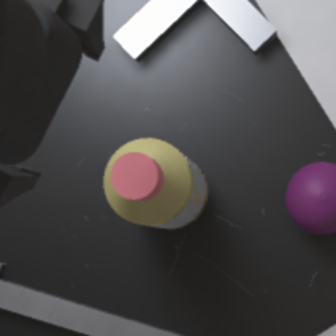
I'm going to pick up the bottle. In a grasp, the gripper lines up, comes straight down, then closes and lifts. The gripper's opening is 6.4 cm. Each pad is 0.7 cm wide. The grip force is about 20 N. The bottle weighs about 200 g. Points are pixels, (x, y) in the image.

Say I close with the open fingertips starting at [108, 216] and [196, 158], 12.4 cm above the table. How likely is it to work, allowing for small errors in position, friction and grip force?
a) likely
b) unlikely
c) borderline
a
